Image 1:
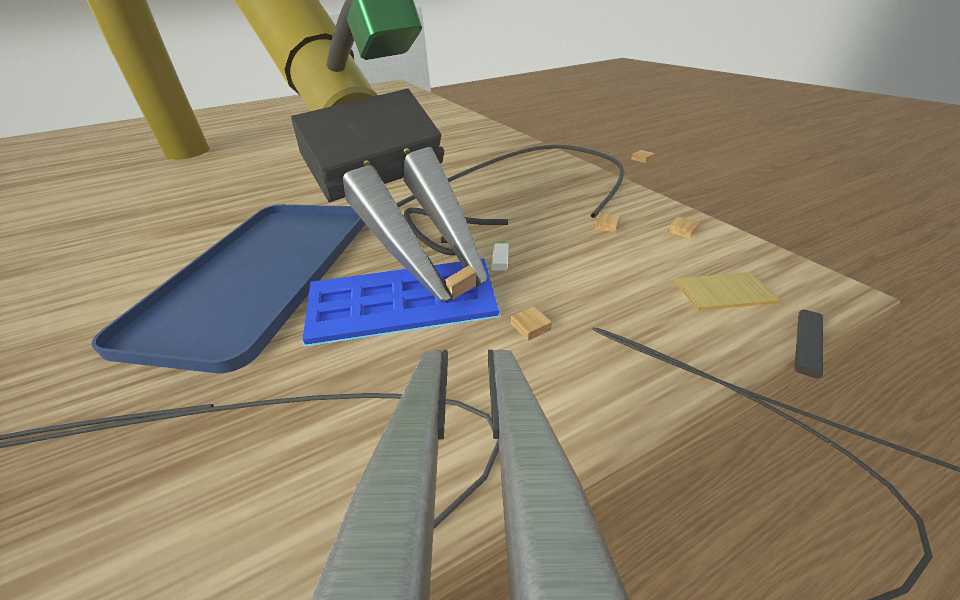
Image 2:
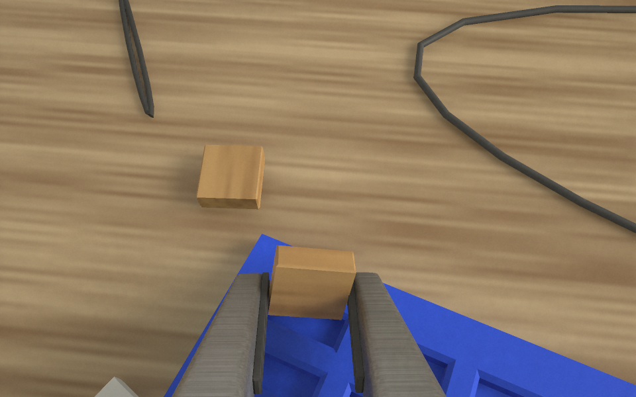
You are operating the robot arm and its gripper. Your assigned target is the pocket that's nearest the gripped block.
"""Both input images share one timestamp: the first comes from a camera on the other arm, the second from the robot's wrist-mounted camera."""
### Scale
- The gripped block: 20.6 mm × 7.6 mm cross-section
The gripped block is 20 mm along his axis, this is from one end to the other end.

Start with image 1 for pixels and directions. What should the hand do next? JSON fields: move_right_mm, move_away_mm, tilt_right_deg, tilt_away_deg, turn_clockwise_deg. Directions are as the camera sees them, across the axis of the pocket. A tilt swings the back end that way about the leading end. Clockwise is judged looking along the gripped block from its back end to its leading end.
{"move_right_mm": -0.2, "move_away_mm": -0.1, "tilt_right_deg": -1, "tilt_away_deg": 15, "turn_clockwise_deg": 25}
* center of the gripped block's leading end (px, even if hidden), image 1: [461, 289]
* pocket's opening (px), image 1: [461, 294]
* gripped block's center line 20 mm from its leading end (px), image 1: [460, 275]
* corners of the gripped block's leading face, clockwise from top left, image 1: [448, 292], [469, 279], [474, 285], [452, 299]
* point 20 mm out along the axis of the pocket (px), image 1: [460, 276]
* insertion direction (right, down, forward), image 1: [0.02, 0.66, 0.75]
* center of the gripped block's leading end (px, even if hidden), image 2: [304, 307]
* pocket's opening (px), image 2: [304, 316]
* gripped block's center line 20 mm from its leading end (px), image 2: [315, 259]
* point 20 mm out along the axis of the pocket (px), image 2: [307, 284]
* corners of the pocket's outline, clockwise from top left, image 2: [277, 289], [345, 318], [333, 346], [263, 315]
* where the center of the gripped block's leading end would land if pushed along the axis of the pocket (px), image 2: [303, 316]
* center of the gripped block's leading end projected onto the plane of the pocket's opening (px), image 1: [461, 294]
